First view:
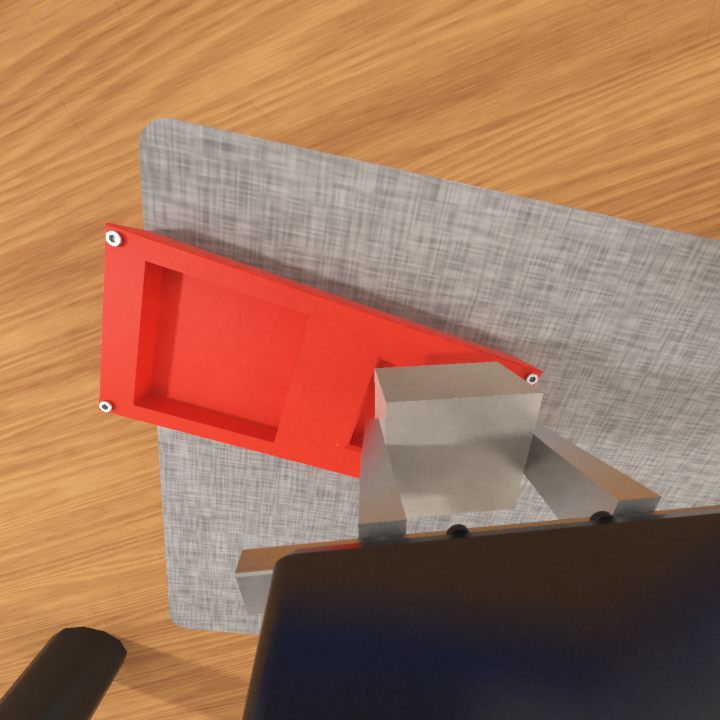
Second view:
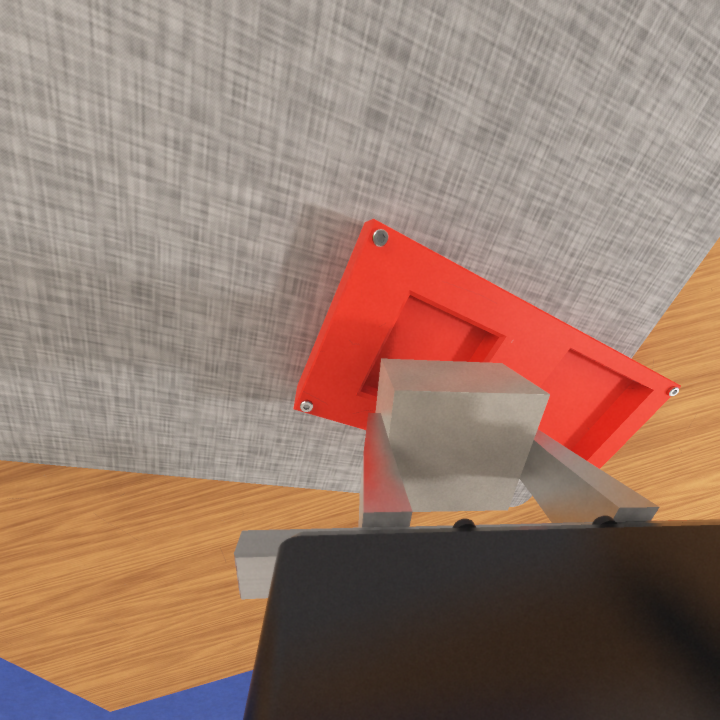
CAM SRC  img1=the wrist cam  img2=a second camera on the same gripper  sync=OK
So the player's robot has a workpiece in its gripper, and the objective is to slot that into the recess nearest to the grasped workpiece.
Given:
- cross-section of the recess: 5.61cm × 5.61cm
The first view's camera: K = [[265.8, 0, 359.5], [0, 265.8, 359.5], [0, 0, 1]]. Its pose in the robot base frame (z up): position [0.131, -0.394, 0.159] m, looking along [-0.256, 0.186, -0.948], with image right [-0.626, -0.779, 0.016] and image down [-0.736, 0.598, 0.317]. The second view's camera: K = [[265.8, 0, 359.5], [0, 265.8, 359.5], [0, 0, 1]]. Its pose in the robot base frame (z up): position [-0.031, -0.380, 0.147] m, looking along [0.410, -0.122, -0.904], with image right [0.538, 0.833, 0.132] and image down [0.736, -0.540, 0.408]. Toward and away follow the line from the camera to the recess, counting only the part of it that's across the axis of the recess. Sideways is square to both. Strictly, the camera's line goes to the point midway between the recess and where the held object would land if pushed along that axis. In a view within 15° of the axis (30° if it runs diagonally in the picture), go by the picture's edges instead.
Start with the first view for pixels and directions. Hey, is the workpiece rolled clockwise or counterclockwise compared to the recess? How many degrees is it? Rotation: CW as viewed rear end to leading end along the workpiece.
Counterclockwise, 20°
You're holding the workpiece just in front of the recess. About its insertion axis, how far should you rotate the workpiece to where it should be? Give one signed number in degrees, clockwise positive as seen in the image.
+20°
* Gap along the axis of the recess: 23 mm
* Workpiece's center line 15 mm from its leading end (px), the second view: (444, 434)
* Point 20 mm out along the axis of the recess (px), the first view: (418, 441)
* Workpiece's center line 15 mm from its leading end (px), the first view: (443, 438)
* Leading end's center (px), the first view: (432, 417)
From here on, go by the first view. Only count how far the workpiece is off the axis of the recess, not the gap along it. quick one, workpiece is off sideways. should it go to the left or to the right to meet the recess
to the left
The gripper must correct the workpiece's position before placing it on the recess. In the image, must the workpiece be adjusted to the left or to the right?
To the left
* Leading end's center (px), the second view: (432, 414)
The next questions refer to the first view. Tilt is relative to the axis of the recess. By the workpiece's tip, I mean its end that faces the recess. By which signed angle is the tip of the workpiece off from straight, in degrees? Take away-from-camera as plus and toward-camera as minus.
-4°
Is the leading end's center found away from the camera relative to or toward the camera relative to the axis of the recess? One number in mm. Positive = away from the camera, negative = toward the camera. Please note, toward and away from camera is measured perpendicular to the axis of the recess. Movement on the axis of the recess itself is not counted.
-11
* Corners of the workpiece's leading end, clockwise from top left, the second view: (381, 358), (501, 363), (474, 460), (370, 460)
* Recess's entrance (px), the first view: (410, 419)
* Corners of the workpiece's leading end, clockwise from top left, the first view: (374, 368), (496, 361), (479, 459), (375, 467)
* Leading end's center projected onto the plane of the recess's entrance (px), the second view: (416, 389)
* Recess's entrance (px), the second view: (430, 366)
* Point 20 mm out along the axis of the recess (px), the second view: (446, 384)
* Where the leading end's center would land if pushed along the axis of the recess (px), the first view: (420, 396)
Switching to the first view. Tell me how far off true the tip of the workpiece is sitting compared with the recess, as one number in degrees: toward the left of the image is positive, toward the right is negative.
2°
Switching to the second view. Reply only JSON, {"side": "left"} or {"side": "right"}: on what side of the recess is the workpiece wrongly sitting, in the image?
{"side": "left"}
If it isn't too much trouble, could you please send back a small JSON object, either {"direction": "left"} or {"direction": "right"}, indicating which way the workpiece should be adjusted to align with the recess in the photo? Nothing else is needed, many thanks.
{"direction": "right"}
